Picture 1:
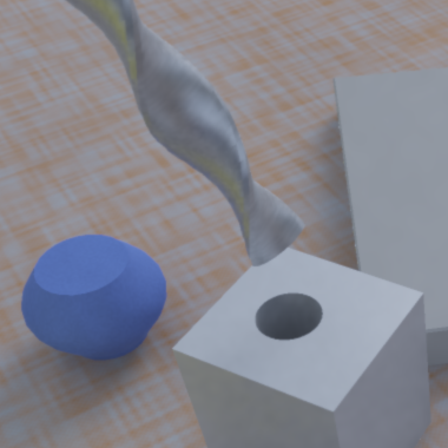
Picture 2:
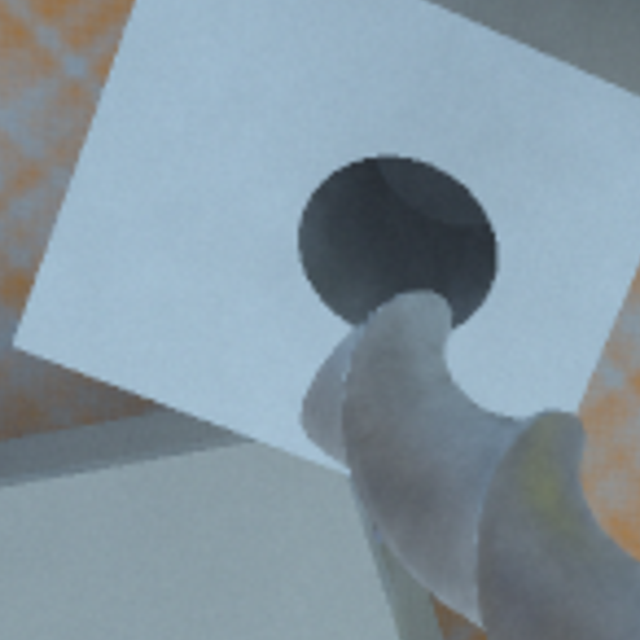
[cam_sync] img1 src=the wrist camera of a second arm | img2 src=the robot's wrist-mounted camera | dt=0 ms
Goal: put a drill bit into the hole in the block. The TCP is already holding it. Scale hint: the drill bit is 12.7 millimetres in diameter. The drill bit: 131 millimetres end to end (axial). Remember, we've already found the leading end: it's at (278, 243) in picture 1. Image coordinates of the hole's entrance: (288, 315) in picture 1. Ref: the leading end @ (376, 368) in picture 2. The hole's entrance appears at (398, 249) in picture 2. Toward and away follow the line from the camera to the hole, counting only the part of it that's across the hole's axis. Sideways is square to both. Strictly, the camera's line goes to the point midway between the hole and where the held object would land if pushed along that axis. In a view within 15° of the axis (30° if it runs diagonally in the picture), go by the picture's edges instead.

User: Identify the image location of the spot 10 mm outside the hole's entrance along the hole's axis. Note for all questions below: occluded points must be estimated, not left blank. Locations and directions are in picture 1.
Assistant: (280, 277)

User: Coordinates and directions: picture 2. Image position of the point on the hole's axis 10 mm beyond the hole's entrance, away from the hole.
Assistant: (376, 288)

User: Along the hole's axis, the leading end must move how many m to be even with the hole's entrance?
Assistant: 0.015 m

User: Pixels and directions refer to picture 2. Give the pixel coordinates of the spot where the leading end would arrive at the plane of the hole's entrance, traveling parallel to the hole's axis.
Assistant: (409, 306)

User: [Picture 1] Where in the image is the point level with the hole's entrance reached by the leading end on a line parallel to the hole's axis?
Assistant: (290, 301)

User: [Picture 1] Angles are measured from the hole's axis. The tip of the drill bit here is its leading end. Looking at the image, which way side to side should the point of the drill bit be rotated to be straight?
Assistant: Left

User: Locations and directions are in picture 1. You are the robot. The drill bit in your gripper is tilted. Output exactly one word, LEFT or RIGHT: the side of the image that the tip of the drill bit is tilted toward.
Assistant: RIGHT

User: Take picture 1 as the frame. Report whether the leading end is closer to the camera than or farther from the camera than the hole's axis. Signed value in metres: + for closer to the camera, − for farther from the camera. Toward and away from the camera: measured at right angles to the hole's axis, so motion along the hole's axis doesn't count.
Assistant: -0.004
